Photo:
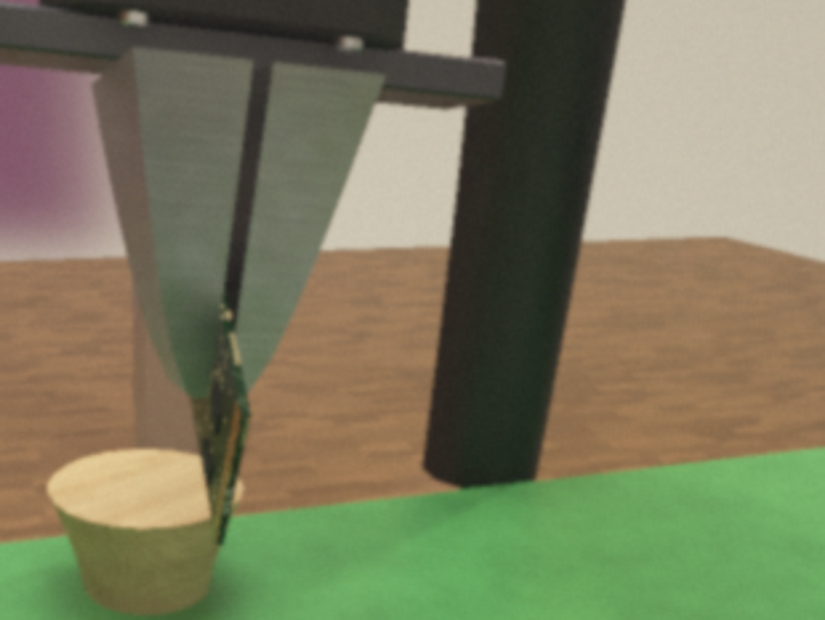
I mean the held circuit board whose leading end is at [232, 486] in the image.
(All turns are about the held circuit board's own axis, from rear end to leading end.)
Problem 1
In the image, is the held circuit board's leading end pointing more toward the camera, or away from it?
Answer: toward
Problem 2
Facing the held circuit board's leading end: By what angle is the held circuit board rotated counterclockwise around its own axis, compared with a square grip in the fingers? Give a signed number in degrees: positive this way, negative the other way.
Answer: +5
